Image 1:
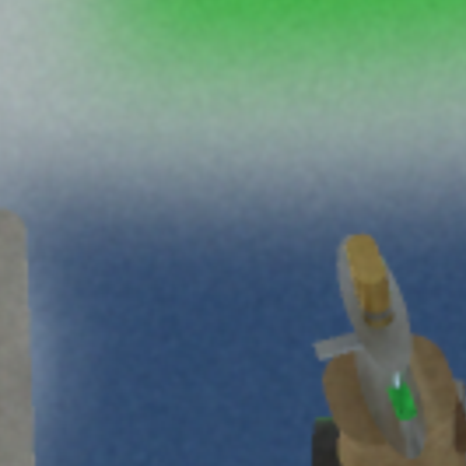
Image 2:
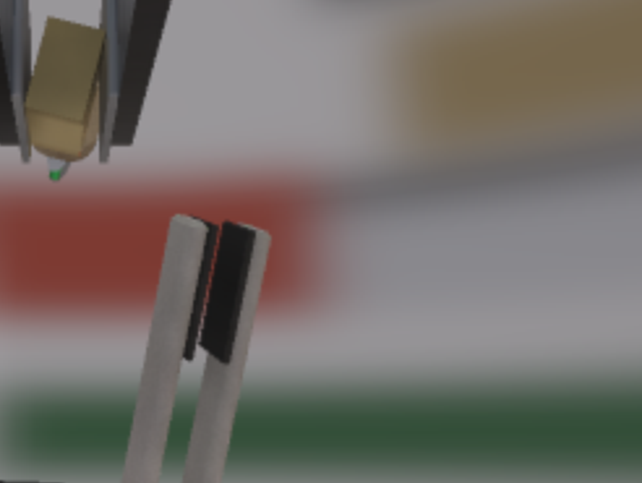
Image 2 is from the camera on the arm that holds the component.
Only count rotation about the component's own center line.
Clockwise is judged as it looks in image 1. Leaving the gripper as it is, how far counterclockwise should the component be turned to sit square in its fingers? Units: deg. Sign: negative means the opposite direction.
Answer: -14
